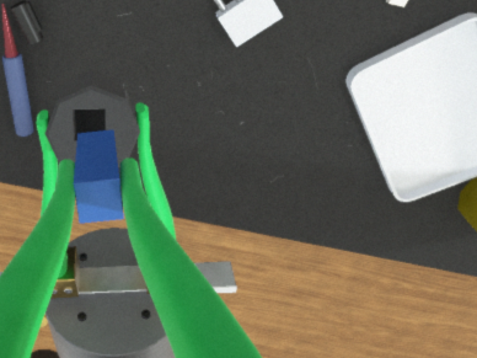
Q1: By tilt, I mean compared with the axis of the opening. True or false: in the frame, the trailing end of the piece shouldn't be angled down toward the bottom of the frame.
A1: True

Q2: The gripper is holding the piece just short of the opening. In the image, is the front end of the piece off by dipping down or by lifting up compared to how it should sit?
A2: up

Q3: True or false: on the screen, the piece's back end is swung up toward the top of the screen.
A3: False

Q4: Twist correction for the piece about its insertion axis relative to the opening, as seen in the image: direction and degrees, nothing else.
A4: clockwise 5°

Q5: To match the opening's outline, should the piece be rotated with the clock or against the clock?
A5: with

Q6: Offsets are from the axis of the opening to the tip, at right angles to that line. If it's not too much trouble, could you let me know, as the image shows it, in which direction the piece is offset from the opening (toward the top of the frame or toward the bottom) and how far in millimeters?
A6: Toward the bottom of the frame, 1 mm

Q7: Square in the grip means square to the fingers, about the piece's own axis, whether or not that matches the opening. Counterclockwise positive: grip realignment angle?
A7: -5°

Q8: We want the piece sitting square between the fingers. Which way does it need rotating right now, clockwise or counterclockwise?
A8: It needs rotating clockwise, by 5°.

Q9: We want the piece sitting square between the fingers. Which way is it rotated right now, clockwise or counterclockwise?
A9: Right now it's rotated counterclockwise, by 5°.

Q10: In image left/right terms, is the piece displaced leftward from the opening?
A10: No

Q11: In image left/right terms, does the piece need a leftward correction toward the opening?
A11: Yes
